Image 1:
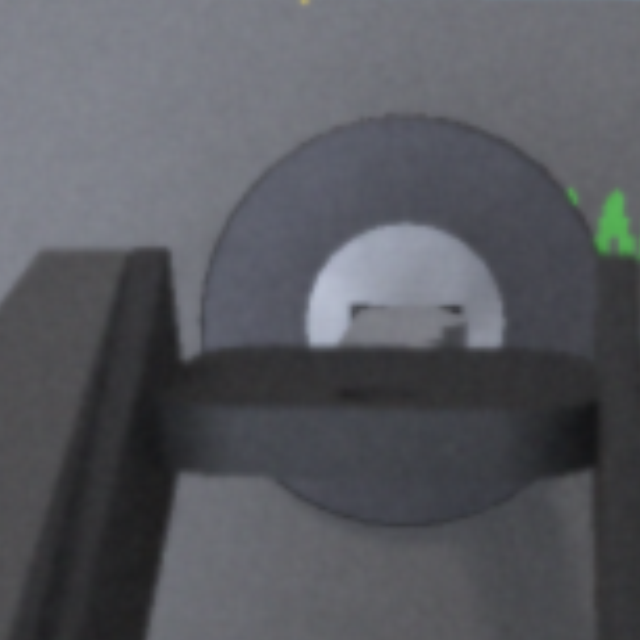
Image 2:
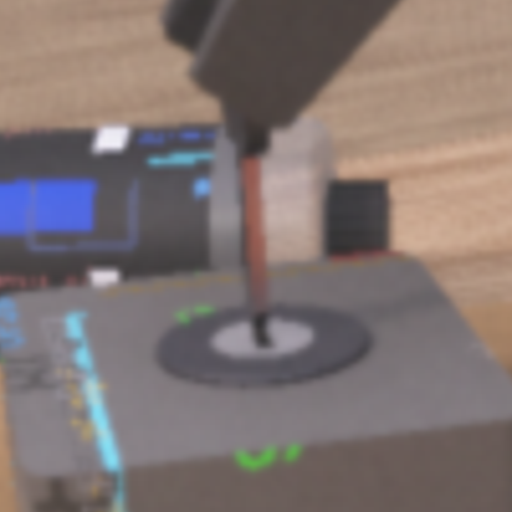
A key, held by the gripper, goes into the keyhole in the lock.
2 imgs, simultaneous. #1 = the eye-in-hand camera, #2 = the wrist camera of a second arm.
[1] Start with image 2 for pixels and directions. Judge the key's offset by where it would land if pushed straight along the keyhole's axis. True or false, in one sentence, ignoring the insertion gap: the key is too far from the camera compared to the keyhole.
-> True, it is too far from the camera.

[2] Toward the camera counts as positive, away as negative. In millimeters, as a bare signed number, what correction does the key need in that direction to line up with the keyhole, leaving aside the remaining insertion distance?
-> 1.0
